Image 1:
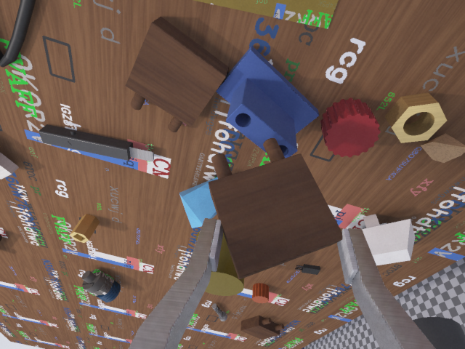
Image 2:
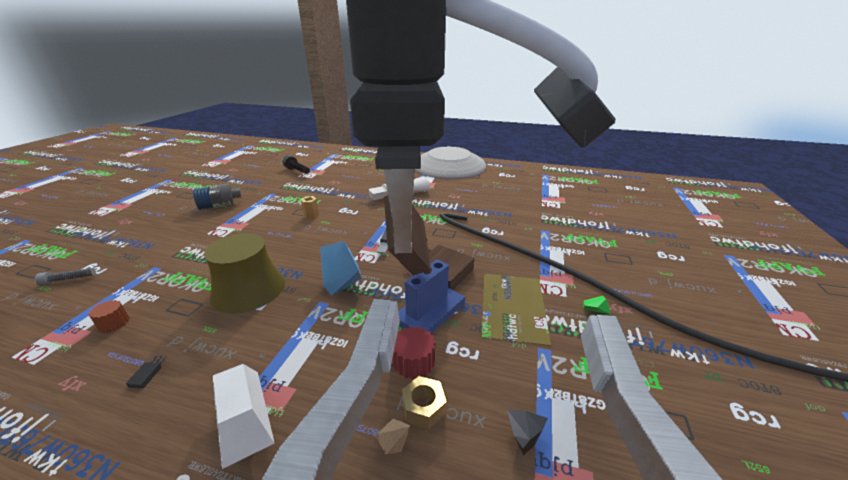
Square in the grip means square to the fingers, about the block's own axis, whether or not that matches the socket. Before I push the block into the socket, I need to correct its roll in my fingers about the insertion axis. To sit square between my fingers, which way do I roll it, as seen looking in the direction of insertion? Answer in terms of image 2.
Counterclockwise

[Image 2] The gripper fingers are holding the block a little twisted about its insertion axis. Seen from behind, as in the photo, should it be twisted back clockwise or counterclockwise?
Counterclockwise

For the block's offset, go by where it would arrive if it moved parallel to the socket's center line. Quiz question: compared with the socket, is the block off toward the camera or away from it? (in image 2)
Away from it

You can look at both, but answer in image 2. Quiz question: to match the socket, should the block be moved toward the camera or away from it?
Toward it

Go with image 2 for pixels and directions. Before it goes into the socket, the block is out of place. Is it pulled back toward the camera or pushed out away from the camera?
Pushed out

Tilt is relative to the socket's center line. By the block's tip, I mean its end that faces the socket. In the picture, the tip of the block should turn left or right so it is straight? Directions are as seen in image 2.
left

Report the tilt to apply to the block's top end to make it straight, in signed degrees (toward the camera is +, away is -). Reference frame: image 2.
-28°

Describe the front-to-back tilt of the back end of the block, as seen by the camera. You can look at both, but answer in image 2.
Leaning toward the camera

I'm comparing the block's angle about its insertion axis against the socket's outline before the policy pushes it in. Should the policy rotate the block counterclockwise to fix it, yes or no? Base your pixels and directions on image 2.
No.

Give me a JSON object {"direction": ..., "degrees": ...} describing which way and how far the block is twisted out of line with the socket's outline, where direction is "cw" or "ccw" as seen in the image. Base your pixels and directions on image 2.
{"direction": "ccw", "degrees": 42}

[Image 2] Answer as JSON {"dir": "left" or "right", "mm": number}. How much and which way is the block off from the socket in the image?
{"dir": "left", "mm": 1}

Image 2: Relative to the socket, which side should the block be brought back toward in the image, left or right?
Right
